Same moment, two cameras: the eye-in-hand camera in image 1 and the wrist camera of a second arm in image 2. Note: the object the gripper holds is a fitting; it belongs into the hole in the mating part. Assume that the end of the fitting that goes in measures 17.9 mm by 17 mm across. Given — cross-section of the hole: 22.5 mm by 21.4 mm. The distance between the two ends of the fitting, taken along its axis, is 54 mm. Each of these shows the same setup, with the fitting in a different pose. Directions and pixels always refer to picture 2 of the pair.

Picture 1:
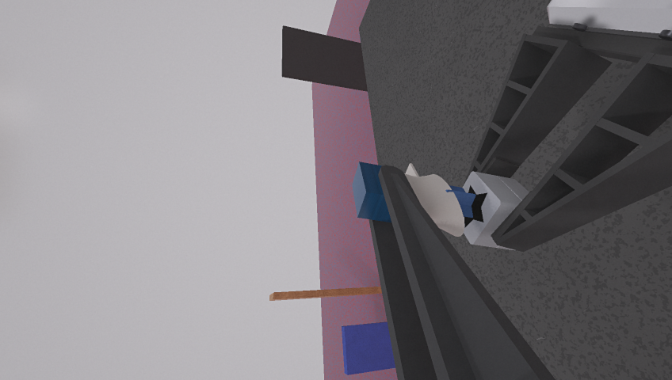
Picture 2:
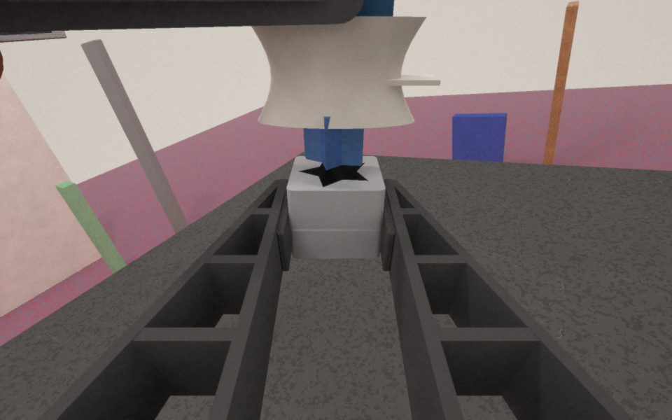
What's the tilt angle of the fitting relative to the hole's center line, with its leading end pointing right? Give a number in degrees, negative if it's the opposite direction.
0.0
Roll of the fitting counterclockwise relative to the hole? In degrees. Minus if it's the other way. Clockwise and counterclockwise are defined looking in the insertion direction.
0.0
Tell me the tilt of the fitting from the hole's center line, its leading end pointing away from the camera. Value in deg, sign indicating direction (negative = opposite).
0.0
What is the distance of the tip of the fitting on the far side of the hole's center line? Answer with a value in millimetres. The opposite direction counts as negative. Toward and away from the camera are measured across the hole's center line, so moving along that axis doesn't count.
0.0
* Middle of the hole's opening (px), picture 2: x=336, y=171
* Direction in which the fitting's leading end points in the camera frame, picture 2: [0.00, 0.86, 0.50]

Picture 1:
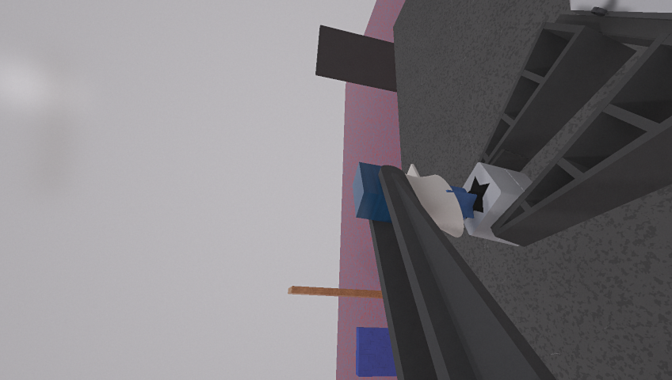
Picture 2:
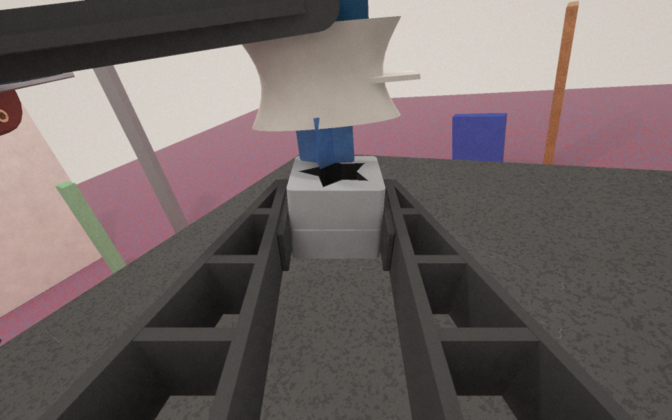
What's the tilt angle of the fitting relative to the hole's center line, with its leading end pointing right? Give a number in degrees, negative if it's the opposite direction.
4.8
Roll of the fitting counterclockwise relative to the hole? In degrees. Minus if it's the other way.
1.4
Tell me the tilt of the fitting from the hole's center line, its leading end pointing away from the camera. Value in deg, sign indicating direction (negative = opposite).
-1.5
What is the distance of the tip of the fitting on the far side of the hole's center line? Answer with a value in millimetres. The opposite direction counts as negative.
4.6
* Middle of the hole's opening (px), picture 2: x=336, y=171
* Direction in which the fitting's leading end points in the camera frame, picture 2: [0.08, 0.87, 0.48]

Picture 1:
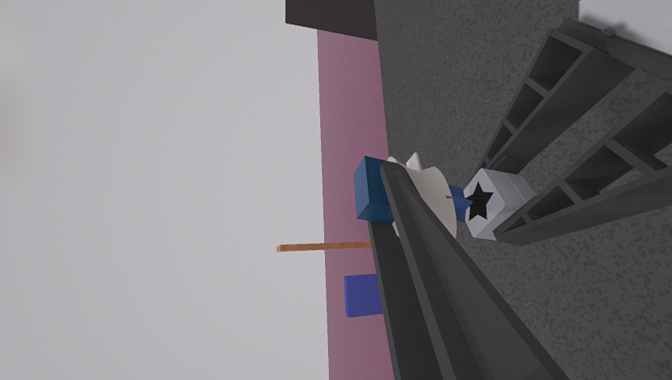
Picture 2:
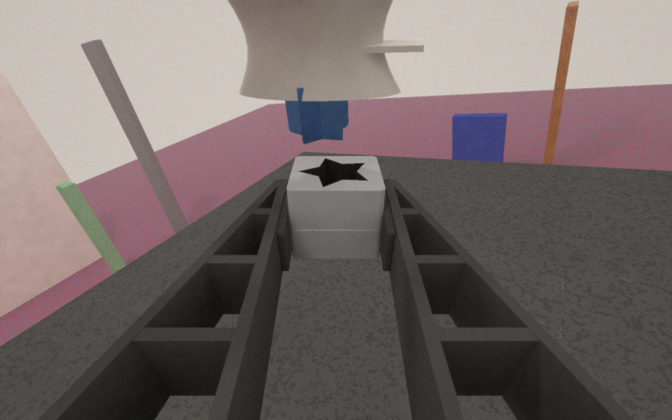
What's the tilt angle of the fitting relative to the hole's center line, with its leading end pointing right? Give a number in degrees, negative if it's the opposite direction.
2.9
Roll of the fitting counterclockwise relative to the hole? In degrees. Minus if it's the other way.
-9.7
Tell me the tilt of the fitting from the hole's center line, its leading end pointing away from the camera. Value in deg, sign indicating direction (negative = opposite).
5.4
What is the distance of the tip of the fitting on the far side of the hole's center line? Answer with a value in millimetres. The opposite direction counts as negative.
0.5
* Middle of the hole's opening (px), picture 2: x=336, y=171
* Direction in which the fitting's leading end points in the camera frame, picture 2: [0.05, 0.81, 0.58]
